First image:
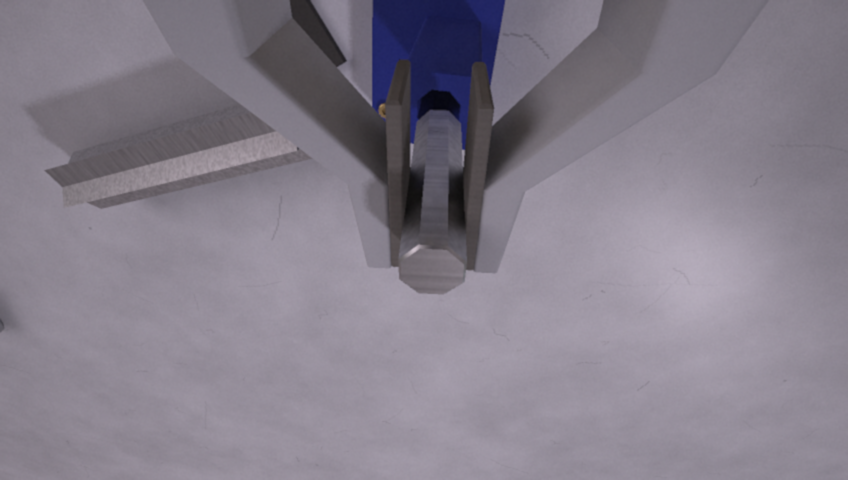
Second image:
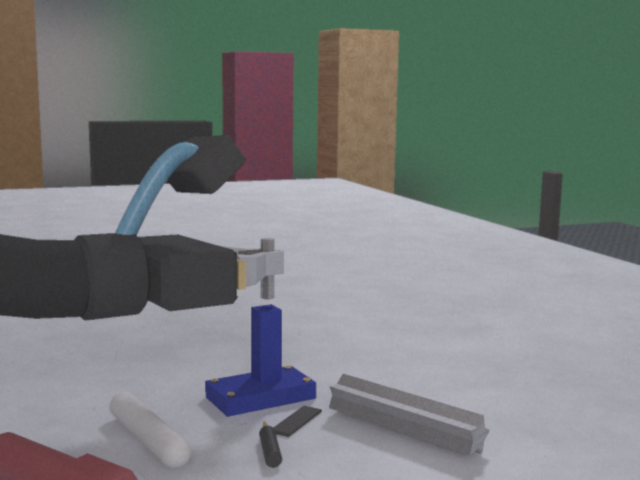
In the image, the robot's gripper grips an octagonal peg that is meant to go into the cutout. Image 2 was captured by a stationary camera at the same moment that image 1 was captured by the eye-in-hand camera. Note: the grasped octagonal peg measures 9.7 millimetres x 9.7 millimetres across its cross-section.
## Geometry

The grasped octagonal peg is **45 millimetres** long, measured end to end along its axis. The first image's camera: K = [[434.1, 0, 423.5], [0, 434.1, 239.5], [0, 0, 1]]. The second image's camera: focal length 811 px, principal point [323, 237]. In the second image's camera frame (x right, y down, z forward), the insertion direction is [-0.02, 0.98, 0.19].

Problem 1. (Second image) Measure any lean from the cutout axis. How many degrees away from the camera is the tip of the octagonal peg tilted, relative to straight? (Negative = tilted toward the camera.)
-4°
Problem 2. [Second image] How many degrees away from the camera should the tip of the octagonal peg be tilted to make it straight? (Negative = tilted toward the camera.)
4°
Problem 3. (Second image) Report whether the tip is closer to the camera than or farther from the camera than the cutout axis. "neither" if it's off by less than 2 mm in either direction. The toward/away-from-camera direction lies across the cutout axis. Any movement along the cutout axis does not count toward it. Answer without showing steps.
neither
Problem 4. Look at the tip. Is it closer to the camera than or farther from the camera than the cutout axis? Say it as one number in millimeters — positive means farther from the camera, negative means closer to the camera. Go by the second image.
+1.1
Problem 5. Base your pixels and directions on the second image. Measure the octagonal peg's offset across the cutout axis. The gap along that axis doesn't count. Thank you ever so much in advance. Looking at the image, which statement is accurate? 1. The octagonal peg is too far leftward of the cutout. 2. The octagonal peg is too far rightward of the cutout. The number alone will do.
2
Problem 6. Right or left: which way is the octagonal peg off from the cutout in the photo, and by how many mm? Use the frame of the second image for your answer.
Right, 0.8 mm
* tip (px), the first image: [438, 130]
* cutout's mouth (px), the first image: [438, 111]
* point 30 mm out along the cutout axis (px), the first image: [426, 175]
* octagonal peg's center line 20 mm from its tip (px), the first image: [436, 178]
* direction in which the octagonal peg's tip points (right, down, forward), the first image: [0.05, -0.64, 0.76]
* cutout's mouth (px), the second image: [266, 308]
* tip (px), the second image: [267, 298]
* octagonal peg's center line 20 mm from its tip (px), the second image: [267, 271]
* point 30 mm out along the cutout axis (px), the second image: [266, 269]
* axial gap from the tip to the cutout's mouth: 7.5 mm
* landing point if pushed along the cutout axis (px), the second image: [267, 307]
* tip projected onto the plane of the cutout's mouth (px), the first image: [440, 117]
